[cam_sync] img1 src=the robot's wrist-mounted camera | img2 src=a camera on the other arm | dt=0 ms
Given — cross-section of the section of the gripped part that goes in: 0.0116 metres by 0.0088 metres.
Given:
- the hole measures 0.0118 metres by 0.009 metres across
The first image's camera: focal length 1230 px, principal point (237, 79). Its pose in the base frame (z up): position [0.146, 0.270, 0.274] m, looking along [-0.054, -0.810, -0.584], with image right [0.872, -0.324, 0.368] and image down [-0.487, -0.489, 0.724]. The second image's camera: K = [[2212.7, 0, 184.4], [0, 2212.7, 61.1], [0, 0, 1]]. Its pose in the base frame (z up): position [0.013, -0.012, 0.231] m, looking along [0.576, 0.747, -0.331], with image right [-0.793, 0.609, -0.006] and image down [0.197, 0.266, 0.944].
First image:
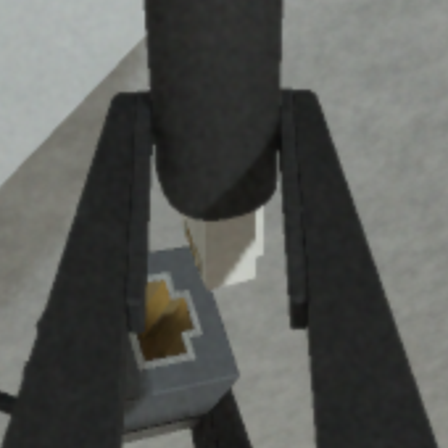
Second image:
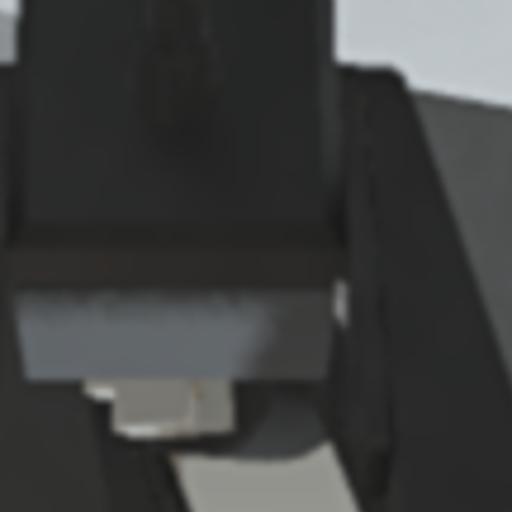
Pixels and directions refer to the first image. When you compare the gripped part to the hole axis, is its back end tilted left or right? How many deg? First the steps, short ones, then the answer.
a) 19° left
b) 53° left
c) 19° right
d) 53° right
Tip at (217, 252)
30 mm back along its center line: (214, 87)
If it were straight, that would be at (301, 136)
The difference has a component of 81.5 px left
At about 8.3 px/mm, that's 81.5 / 8.3 = 9.8 mm
Its back end leans asin(9.8 / 30) = 19° that way, so its tip points right
Answer: a
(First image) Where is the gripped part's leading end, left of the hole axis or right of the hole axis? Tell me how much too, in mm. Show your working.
Tip at (217, 252), hole at (154, 319)
Gap along the axis ≈ 21.7 mm
Pushed straight in, it lands at (170, 317)
Its miss has a component of 15.5 px right
Scale that way ≈ 6.64 px/mm
Offset = 15.5 / 6.64 = 2.3 mm
Answer: Right, 2.3 mm
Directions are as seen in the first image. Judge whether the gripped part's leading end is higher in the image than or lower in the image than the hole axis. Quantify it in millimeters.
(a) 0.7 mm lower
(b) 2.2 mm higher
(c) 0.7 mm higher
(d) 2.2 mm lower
c
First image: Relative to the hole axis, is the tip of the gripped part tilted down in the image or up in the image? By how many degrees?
Down, 12°
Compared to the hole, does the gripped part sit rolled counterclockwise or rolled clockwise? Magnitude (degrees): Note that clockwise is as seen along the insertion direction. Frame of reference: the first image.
Clockwise, 3°
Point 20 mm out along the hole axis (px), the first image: (196, 260)
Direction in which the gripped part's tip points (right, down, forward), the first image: [0.00, 0.73, 0.68]
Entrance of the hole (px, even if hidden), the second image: (176, 242)
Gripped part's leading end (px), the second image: (147, 355)
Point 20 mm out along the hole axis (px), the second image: (177, 346)
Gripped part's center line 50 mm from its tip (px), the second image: (273, 386)
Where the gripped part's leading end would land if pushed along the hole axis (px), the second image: (143, 244)
